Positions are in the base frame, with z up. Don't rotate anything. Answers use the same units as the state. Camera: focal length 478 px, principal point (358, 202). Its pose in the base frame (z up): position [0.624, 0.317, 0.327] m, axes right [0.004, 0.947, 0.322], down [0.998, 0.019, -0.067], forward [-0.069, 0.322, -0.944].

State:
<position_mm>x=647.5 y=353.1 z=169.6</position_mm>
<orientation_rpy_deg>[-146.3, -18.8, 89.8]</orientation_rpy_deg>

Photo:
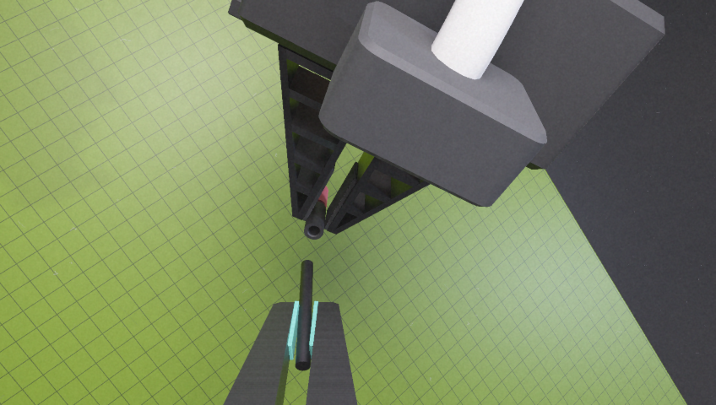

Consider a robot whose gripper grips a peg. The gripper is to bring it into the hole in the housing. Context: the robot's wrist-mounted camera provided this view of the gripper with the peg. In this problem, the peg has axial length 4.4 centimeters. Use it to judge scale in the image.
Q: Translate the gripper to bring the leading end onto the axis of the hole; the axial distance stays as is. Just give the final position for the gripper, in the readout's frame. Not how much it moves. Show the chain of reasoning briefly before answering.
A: Now at x=647.5 y=353.1 z=169.6
Move by x=2.9 y=0.6 z=-1.9
x: 647.5 + 2.9 = 650.4
y: 353.1 + 0.6 = 353.7
z: 169.6 - 1.9 = 167.7
Final answer: x=650.4 y=353.7 z=167.7
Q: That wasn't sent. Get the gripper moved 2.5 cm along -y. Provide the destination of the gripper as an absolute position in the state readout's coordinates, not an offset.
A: x=647.5 y=328.1 z=169.6
